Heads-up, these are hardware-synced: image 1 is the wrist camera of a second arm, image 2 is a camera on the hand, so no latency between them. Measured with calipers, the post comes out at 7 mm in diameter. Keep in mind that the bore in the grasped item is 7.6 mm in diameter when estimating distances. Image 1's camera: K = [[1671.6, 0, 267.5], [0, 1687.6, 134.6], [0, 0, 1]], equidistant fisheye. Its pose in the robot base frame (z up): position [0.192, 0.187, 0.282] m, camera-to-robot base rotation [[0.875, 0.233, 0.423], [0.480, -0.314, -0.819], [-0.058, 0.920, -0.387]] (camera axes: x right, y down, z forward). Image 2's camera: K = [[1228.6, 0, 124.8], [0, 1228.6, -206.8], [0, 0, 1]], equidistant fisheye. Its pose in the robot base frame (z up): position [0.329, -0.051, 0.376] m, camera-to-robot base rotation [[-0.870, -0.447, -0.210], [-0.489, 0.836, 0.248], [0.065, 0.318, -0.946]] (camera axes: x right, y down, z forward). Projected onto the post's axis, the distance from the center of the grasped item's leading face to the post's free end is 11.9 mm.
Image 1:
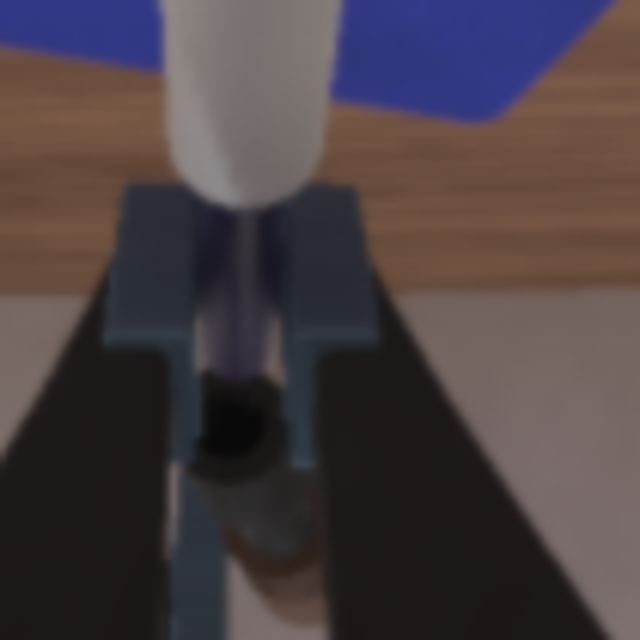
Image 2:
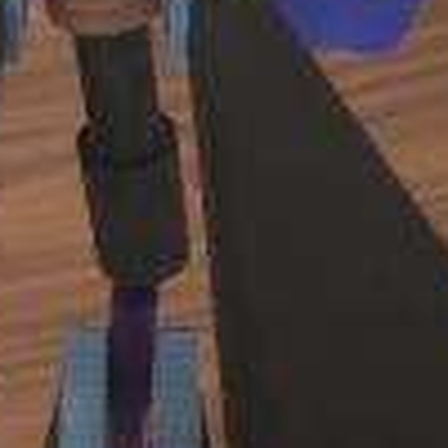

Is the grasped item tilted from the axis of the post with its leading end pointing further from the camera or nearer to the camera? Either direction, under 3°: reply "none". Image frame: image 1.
none

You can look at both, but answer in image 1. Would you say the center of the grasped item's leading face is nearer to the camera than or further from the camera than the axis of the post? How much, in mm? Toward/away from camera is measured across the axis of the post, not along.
4.2 mm nearer
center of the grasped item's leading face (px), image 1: (229, 423)
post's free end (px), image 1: (237, 344)
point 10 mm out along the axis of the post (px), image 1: (235, 377)
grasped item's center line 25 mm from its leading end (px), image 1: (261, 485)
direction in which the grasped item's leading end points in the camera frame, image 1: [-0.13, -0.44, -0.89]
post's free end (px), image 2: (135, 293)
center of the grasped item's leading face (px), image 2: (144, 255)
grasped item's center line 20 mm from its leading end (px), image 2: (127, 144)
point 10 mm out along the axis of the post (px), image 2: (138, 244)
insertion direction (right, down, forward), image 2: [-0.04, 0.92, 0.38]
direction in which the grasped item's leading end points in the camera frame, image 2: [0.11, 0.92, 0.37]
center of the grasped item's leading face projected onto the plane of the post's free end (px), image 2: (139, 313)
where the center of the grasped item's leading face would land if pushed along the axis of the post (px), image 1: (230, 386)
